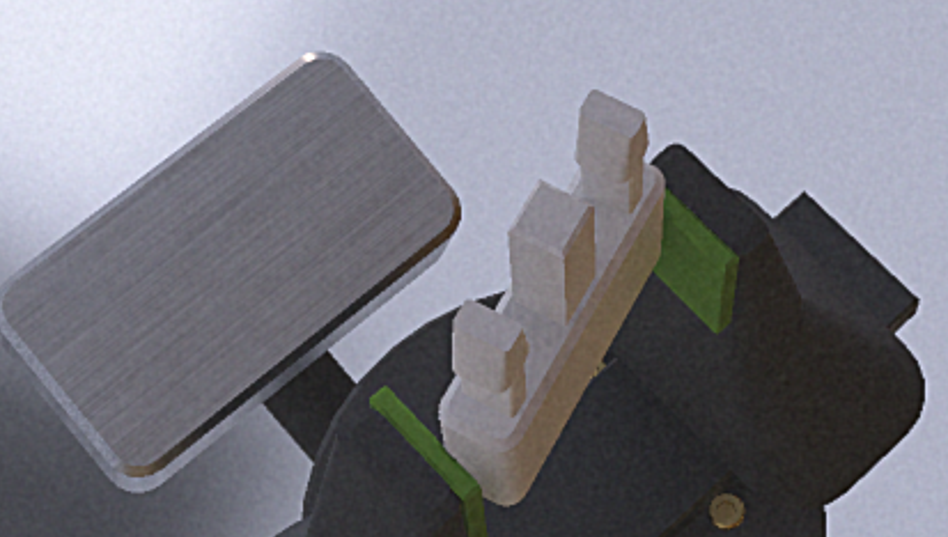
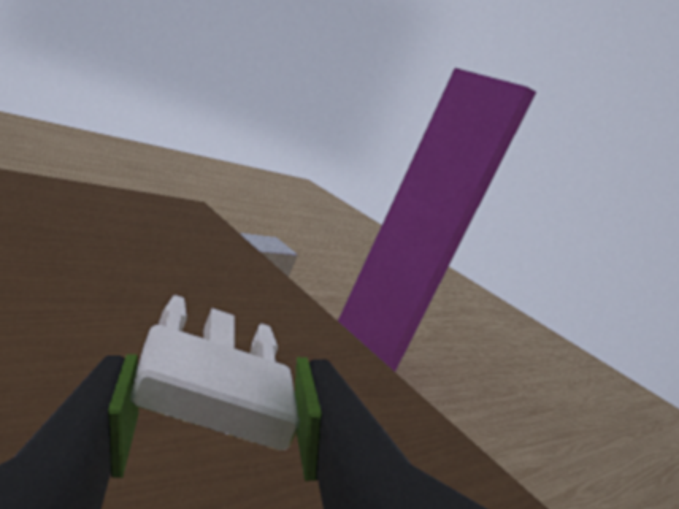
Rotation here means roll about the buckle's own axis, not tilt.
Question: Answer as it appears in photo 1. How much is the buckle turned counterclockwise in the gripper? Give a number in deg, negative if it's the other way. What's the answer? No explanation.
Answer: 18.9
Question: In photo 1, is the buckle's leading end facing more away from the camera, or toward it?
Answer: Toward
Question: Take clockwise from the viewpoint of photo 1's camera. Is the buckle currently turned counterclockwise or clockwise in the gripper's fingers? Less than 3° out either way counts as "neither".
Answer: Counterclockwise
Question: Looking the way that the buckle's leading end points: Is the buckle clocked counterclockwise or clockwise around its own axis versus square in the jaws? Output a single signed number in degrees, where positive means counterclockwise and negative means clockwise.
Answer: -18.9
